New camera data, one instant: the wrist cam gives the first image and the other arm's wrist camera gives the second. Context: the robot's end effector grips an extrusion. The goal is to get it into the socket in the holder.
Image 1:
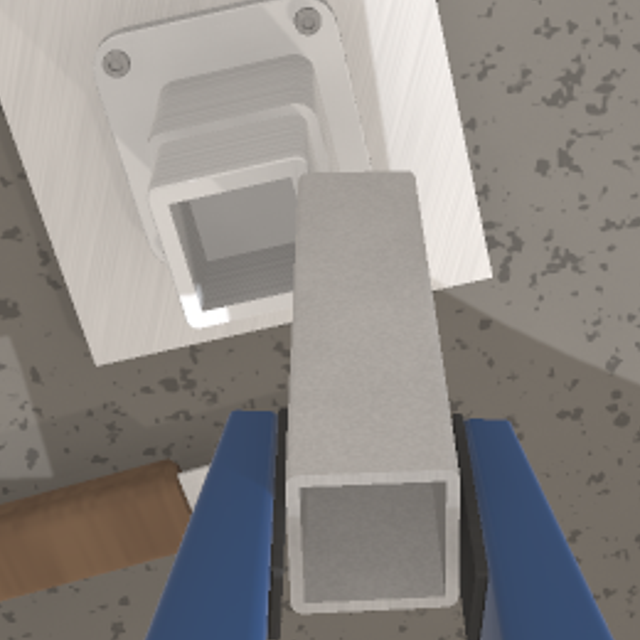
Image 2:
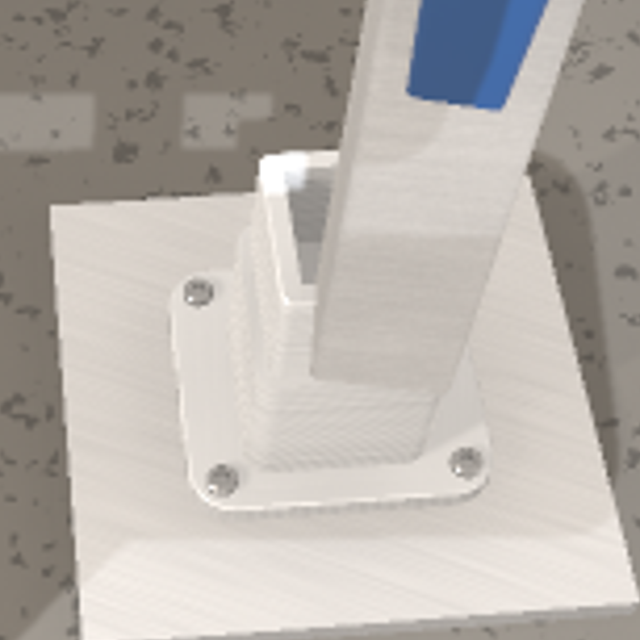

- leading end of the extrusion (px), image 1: x=358, y=224
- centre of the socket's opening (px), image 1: x=245, y=245
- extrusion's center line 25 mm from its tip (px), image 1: x=361, y=293
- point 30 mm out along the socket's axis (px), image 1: x=240, y=330
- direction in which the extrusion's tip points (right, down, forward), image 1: [-0.08, -0.43, 0.90]
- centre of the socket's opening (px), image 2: x=362, y=221
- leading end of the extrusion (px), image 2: x=382, y=328
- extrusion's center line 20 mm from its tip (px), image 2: x=404, y=245
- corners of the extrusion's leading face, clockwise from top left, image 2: x=317, y=266, x=453, y=279, x=451, y=394, x=309, y=380
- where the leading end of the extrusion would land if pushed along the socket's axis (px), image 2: x=381, y=332
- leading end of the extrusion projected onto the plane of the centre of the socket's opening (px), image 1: x=357, y=222
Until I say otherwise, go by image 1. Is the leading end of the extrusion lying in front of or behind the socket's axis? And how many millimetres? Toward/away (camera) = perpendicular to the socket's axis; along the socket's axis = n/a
in front, 4 mm
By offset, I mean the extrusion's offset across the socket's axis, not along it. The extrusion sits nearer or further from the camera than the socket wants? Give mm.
Nearer, 4 mm.
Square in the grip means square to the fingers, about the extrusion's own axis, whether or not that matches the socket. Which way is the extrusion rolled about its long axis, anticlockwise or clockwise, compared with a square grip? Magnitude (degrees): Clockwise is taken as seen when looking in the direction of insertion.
anticlockwise, 5°
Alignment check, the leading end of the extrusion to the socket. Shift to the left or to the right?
left
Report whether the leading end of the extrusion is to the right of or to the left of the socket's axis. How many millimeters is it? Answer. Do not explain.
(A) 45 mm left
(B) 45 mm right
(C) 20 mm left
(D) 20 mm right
D
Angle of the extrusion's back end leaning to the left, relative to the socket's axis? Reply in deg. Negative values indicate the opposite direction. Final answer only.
1
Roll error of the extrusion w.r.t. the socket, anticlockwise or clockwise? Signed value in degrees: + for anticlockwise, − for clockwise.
-12
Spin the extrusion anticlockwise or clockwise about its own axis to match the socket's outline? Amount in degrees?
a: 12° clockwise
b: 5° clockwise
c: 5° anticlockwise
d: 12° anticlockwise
d
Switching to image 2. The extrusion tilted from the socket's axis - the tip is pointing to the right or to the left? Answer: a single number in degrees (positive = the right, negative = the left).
1
